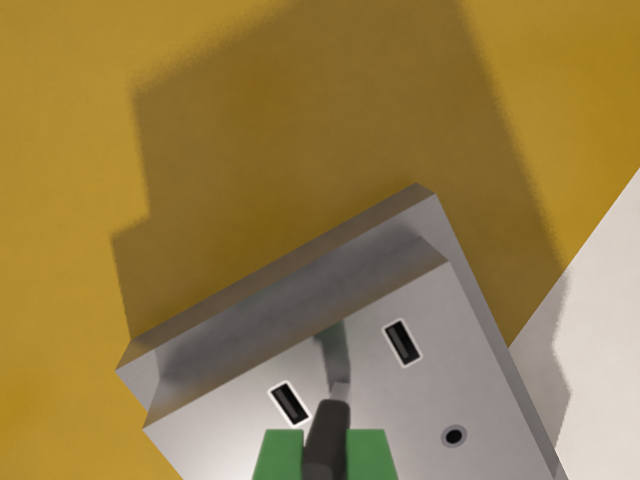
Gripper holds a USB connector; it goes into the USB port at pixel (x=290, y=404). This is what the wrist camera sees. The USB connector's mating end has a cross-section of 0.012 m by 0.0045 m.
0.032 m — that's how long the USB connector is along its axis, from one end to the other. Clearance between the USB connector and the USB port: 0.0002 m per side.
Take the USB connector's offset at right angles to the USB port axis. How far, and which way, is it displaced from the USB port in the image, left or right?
13 mm right
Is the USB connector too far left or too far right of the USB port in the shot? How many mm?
Right, 13 mm
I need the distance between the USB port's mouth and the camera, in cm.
13.0 cm
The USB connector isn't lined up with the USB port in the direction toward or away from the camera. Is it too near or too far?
Too far
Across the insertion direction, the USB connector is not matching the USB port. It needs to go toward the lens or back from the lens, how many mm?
Toward the lens, 2 mm.
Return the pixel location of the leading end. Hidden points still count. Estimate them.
[342, 403]
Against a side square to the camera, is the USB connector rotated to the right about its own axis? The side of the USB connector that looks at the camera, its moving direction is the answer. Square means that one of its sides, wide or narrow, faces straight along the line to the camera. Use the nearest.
No
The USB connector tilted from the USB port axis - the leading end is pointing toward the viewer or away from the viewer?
Away
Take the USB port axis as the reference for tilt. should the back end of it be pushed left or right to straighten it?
right
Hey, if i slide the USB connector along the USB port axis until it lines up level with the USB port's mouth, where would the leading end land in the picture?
[342, 400]
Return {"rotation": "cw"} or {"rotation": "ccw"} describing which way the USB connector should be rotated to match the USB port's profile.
{"rotation": "ccw"}
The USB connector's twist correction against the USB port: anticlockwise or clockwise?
The twist correction is anticlockwise.
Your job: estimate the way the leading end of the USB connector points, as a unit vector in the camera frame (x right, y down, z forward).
[0.19, -0.24, 0.95]
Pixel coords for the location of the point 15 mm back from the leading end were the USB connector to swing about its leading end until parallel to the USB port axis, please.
[353, 444]
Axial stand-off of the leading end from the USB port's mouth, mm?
1 mm
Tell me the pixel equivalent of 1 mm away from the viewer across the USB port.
3.4
